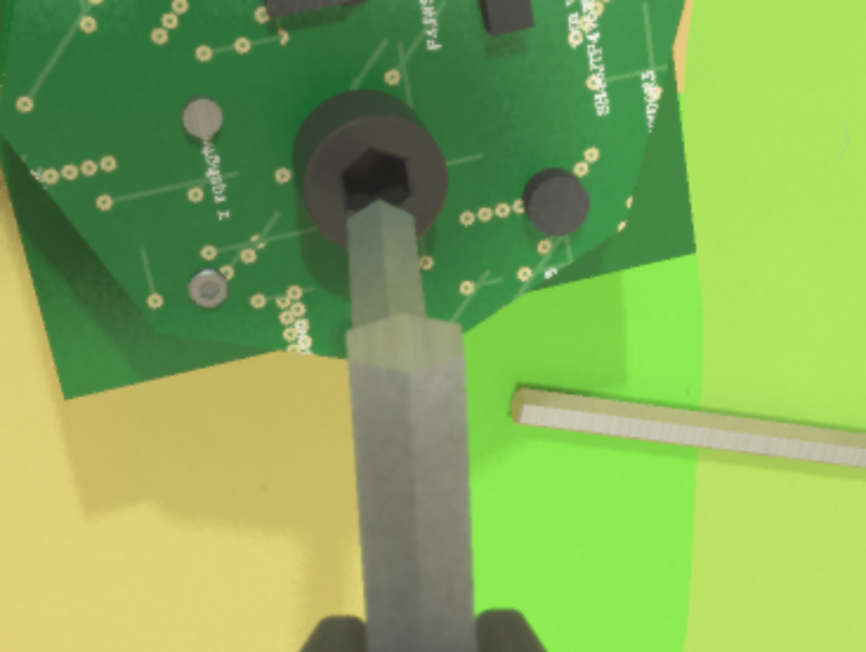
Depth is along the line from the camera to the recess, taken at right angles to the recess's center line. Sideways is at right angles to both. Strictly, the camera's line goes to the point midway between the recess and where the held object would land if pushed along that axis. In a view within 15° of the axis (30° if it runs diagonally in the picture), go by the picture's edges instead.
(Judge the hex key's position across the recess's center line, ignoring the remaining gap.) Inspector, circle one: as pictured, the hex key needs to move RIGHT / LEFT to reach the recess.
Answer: Right
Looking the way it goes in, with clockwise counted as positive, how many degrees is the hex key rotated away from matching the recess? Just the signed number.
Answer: +7
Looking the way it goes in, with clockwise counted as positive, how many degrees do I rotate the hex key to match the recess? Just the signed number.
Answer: -7
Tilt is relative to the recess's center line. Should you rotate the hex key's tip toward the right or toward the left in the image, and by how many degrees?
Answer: Toward the left, 9°
